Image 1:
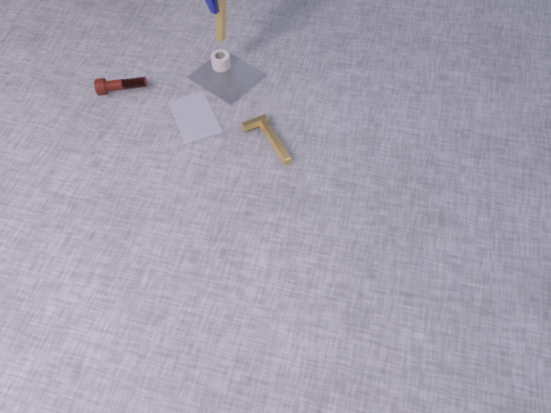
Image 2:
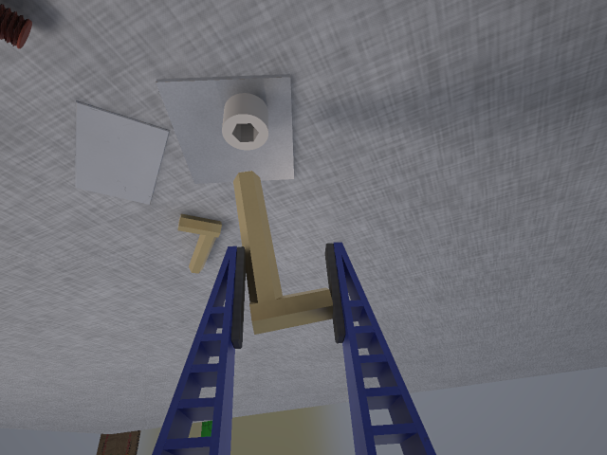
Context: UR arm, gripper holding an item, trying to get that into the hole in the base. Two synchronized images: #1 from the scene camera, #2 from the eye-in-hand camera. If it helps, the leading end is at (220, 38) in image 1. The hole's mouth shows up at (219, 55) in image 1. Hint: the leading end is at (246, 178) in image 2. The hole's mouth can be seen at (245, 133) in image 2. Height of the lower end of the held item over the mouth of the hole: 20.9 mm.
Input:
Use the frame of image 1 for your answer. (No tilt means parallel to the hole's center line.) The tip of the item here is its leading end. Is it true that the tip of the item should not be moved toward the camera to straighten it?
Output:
Yes
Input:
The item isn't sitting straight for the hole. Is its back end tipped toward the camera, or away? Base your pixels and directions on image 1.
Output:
Away
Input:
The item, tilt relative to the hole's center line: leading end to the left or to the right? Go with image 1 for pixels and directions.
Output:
left
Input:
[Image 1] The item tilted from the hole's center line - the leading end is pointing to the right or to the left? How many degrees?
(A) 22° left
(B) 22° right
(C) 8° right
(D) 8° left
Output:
D
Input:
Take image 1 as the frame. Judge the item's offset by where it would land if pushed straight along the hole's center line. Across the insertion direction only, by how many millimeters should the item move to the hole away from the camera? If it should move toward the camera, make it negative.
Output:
+2.1 mm
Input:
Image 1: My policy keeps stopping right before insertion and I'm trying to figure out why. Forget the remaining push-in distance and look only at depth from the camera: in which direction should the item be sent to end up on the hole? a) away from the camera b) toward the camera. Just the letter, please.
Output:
a
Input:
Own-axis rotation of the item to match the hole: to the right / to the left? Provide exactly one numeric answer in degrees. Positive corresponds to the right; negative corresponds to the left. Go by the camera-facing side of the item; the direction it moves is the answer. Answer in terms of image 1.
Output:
1
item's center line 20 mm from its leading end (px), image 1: (220, 19)
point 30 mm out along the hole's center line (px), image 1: (216, 29)
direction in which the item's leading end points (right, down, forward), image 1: [-0.10, 0.61, 0.78]
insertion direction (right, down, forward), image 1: [0.03, 0.54, 0.84]
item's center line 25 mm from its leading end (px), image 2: (255, 235)
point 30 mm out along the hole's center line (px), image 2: (242, 191)
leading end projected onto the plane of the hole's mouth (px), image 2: (248, 139)
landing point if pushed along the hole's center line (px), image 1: (222, 56)
